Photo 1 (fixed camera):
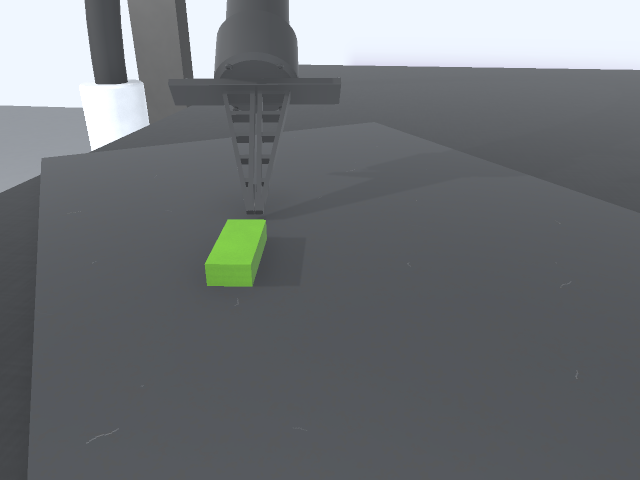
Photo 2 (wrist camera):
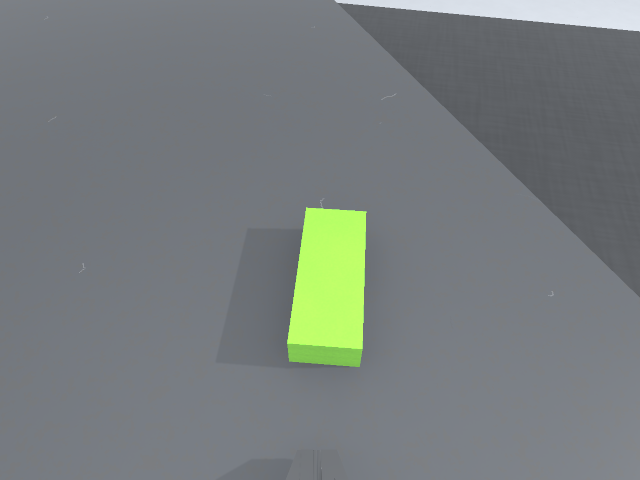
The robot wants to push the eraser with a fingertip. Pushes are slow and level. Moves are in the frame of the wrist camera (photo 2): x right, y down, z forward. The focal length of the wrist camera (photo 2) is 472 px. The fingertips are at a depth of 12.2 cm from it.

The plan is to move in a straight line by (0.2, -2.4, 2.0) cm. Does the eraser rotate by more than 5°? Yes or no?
No
